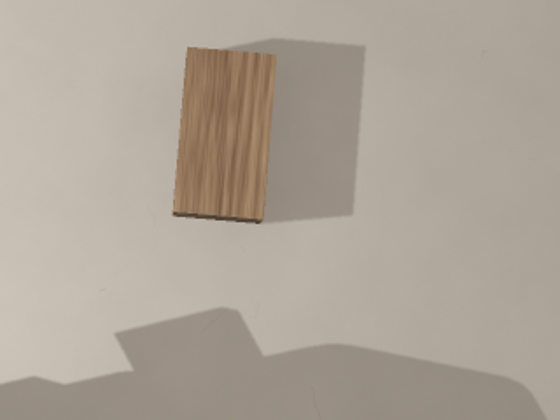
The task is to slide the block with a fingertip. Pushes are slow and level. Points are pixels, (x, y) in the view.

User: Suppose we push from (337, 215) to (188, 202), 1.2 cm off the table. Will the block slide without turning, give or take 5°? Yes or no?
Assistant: No
